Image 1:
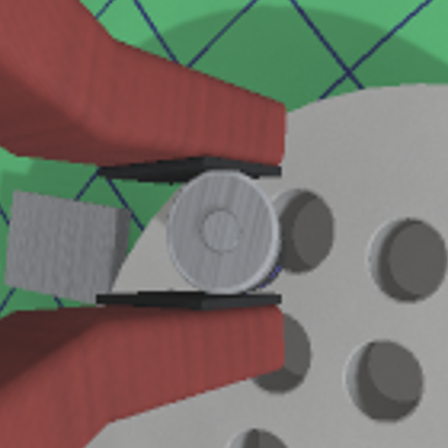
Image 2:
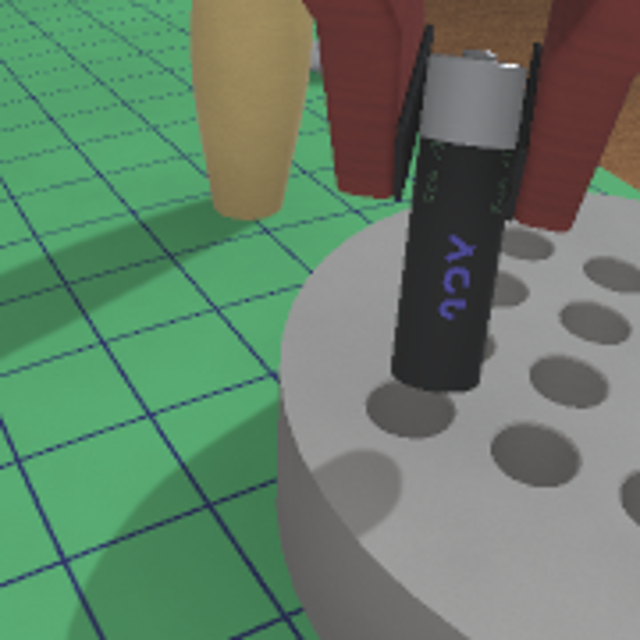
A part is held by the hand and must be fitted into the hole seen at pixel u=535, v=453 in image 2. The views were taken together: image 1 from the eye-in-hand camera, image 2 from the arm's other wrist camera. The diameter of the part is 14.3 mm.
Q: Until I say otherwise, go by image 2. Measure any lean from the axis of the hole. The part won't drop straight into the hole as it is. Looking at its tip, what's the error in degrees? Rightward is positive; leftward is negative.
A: +3°

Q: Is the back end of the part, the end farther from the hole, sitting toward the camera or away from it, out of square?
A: Away from it

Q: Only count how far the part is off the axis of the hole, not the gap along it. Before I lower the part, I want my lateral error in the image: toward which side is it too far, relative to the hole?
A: The left.
